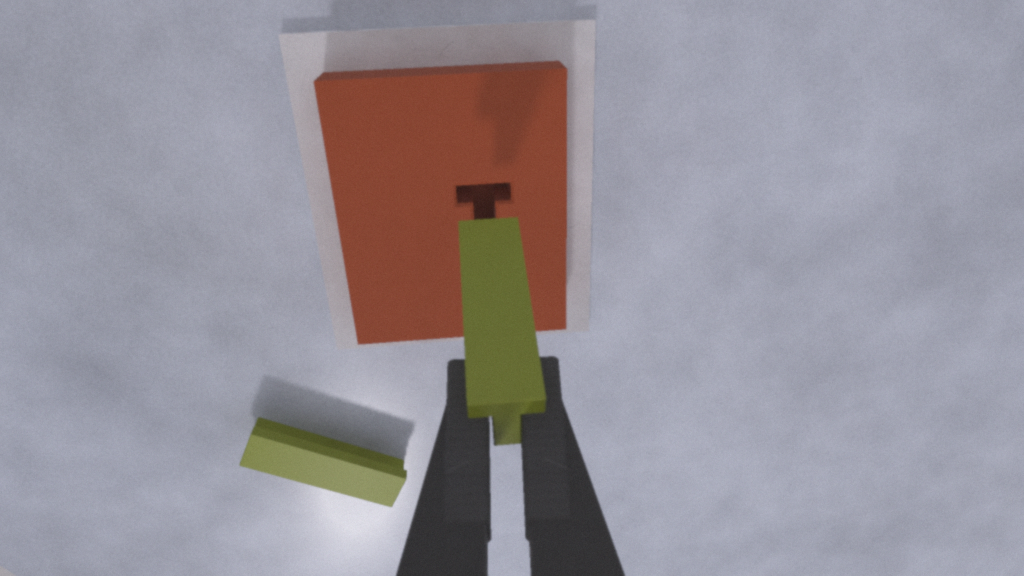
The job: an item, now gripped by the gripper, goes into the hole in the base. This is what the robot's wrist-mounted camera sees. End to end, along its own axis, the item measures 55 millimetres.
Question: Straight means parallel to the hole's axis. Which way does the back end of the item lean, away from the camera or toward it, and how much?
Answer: Away from the camera, 17 degrees.
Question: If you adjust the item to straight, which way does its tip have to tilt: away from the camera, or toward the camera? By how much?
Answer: Away from the camera, 17 degrees
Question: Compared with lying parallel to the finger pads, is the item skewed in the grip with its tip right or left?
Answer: Left
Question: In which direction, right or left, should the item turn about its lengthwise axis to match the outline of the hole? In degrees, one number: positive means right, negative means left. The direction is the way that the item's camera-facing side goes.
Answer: 0
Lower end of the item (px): (489, 241)
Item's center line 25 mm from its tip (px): (496, 312)
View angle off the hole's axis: 20°
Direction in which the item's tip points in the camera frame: [-0.09, -0.69, 0.72]
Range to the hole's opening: 18.5 cm
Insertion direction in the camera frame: [-0.08, -0.45, 0.89]
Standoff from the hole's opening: 22.0 mm
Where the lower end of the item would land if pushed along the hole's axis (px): (485, 210)
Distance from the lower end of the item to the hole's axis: 0.1 mm
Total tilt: 17°
